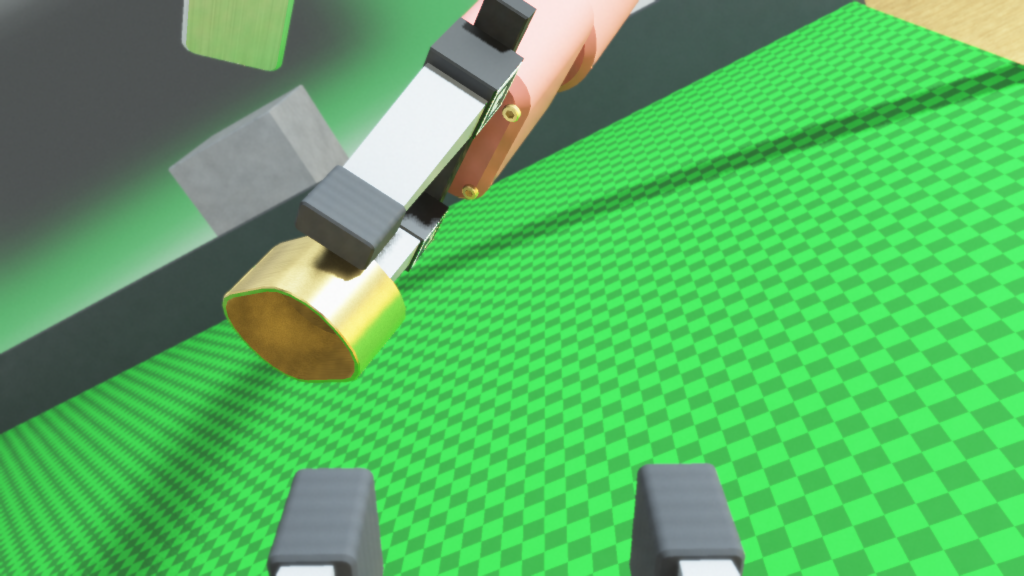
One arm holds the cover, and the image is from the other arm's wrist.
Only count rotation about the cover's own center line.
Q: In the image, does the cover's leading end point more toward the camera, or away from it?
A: toward

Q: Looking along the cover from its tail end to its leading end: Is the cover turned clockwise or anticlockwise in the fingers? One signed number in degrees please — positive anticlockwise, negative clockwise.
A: 32.1

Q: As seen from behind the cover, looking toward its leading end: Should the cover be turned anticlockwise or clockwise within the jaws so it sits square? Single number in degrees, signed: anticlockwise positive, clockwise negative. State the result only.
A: -32.1

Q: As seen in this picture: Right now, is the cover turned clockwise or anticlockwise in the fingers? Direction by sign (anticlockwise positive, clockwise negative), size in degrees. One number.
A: -32.1
